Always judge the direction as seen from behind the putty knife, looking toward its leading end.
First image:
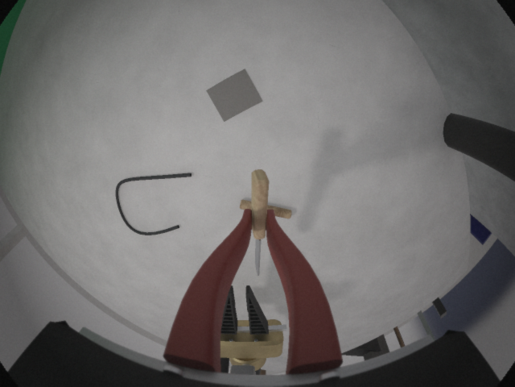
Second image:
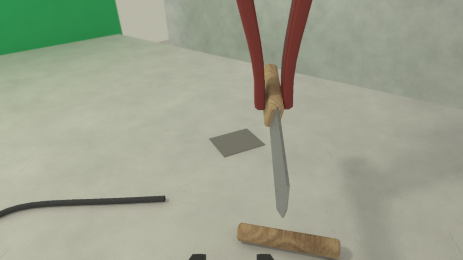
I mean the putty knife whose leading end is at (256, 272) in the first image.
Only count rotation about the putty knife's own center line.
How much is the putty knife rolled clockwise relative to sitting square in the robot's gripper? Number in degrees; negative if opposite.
-12
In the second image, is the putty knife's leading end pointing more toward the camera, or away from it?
Toward
